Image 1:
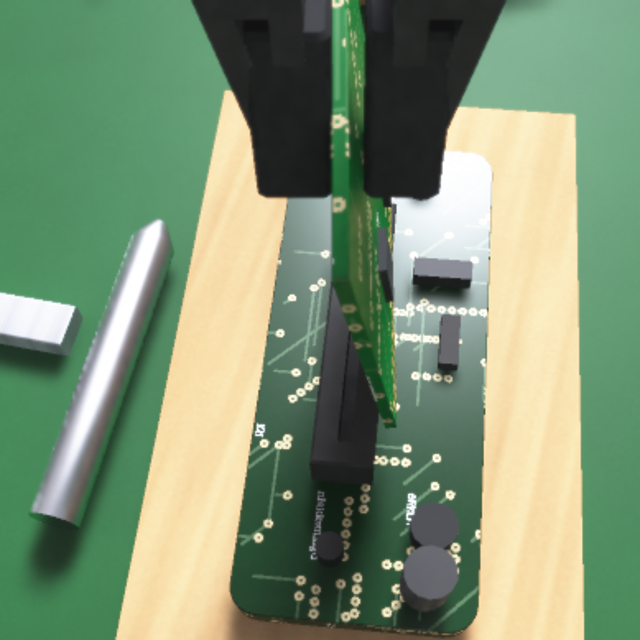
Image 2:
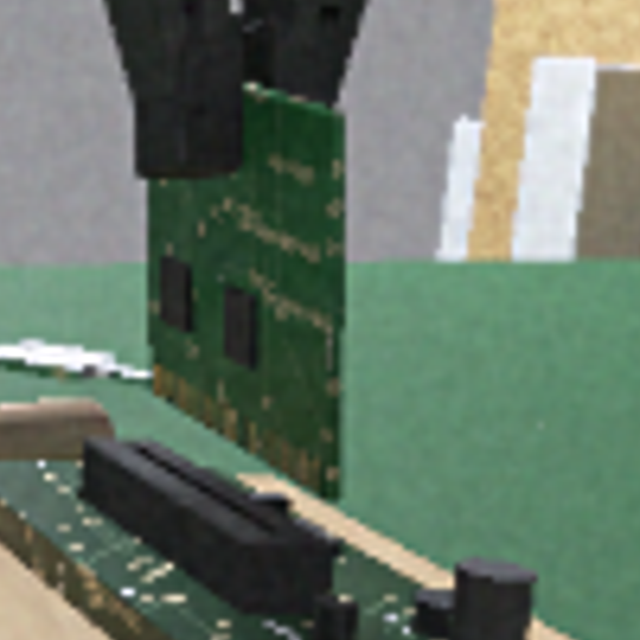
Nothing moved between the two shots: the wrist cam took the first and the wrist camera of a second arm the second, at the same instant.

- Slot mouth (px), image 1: (356, 323)
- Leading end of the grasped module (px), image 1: (388, 302)
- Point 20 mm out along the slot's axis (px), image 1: (357, 231)
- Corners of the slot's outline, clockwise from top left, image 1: (360, 217), (373, 218), (351, 442), (337, 441)
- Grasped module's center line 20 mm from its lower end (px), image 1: (368, 216)
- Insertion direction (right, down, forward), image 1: [0.00, 0.33, 0.94]
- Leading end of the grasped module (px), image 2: (238, 443)
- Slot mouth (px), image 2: (198, 485)
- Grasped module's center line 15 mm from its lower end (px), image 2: (238, 306)
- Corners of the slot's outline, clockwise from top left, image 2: (123, 444), (139, 445), (287, 533), (268, 533)
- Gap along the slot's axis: 4.4 mm
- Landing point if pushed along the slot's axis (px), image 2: (234, 484)
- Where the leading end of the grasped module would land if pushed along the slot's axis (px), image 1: (386, 319)

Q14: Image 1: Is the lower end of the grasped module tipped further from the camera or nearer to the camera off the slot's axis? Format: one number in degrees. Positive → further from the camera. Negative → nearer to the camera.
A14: +6

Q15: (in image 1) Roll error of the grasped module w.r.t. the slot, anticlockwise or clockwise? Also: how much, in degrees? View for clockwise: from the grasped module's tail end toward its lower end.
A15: 5 degrees anticlockwise

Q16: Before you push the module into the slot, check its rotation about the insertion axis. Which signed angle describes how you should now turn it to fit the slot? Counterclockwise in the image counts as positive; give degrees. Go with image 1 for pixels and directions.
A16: -5°

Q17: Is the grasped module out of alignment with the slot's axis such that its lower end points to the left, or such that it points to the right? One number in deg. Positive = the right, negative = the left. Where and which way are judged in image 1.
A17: +10

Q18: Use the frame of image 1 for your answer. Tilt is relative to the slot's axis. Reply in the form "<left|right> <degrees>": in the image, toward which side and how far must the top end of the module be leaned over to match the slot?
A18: right 10

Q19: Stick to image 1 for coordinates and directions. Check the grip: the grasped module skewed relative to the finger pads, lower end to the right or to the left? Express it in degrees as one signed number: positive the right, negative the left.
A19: +10

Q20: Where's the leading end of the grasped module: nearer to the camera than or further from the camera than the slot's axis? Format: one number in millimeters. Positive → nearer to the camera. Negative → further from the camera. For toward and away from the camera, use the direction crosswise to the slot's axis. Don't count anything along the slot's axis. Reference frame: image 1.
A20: -0.8

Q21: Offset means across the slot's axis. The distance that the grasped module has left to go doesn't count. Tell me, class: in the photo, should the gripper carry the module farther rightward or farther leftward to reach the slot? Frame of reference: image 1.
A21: It should carry it farther leftward.

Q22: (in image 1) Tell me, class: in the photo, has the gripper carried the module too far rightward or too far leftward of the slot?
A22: It has carried it too far rightward.

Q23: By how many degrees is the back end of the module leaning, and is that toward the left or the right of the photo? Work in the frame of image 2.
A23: 6°, toward the left.

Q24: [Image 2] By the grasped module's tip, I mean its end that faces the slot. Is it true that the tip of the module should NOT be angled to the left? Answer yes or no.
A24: no
